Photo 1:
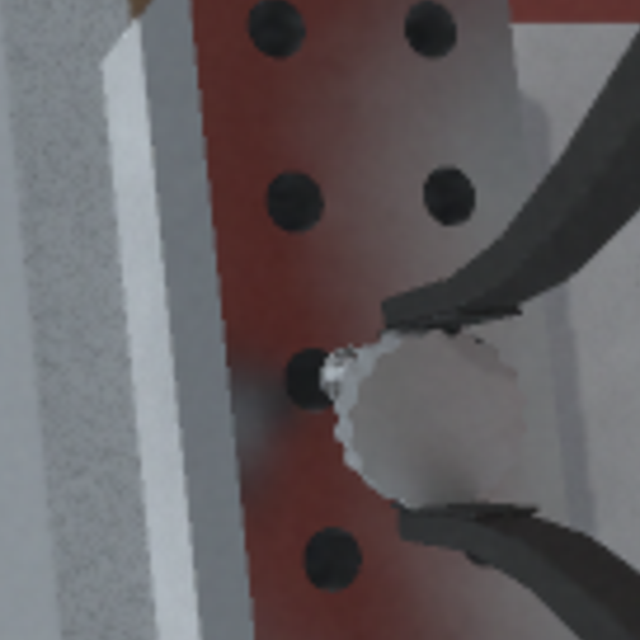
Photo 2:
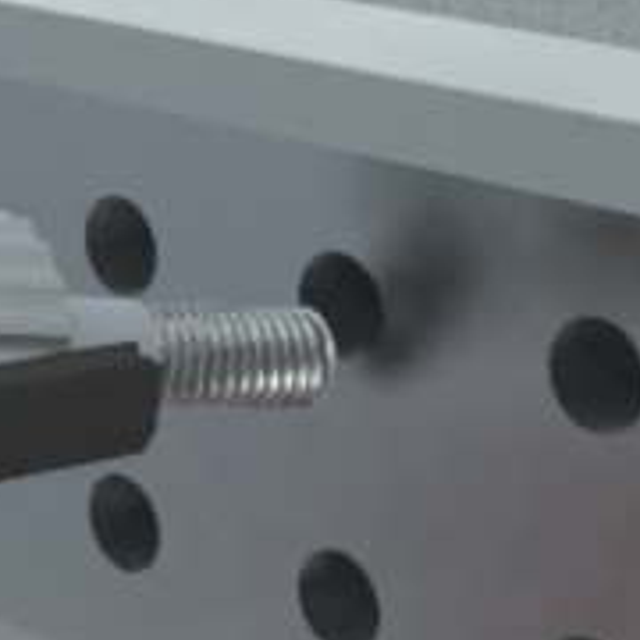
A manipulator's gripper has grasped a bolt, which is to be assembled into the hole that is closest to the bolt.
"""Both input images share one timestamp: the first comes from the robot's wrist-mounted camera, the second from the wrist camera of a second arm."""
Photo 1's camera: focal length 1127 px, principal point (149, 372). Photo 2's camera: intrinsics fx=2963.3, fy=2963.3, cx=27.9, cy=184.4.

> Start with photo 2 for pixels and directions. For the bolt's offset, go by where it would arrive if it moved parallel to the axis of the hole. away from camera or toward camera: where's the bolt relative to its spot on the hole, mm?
away from camera, 1.4 mm

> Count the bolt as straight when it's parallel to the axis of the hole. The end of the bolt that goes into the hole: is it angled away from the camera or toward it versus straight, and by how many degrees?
Toward the camera, 5°

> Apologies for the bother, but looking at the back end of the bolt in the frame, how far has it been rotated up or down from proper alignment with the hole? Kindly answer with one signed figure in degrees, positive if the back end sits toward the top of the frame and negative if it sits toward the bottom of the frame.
+16°

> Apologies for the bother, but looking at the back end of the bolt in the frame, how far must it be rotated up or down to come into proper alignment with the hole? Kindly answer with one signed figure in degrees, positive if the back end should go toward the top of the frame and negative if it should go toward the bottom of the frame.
-16°

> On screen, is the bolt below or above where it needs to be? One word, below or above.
below

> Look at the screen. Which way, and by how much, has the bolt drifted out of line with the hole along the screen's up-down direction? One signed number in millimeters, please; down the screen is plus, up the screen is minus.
+3.1 mm

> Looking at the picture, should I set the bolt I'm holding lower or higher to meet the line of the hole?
higher
